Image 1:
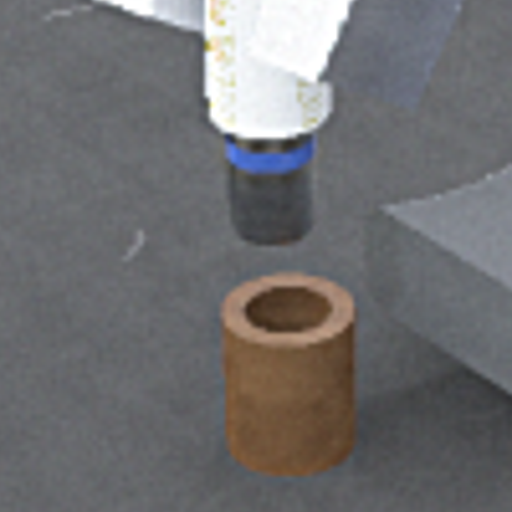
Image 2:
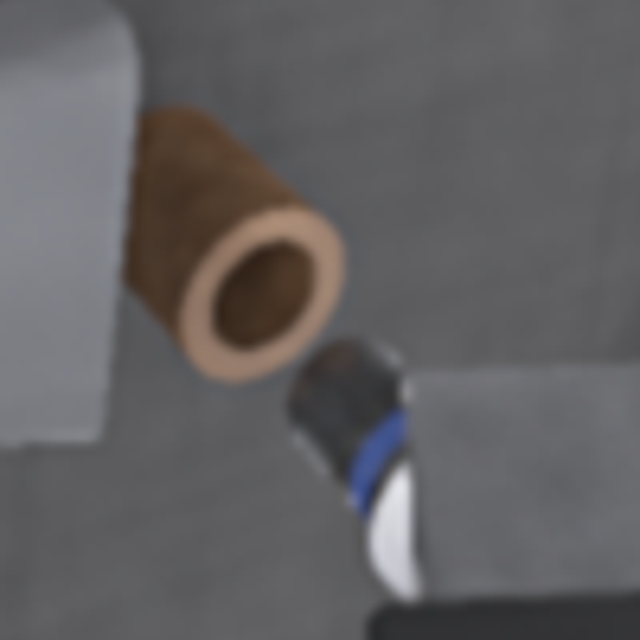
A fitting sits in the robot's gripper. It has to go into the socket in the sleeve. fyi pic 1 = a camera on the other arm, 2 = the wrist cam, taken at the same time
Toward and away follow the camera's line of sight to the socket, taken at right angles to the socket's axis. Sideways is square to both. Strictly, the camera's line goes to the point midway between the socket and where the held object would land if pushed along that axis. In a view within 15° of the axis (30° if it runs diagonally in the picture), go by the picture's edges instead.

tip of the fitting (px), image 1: (273, 226)
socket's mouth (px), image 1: (287, 309)
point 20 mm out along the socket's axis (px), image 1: (283, 136)
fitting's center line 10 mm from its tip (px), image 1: (270, 138)
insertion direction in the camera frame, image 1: [0.02, 0.85, 0.53]
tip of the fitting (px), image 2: (333, 386)
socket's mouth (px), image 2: (264, 295)
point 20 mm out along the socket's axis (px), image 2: (427, 460)
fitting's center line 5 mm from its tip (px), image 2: (374, 429)
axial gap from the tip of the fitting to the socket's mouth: 9.0 mm
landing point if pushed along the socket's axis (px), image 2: (264, 315)
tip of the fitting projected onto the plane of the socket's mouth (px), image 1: (275, 303)
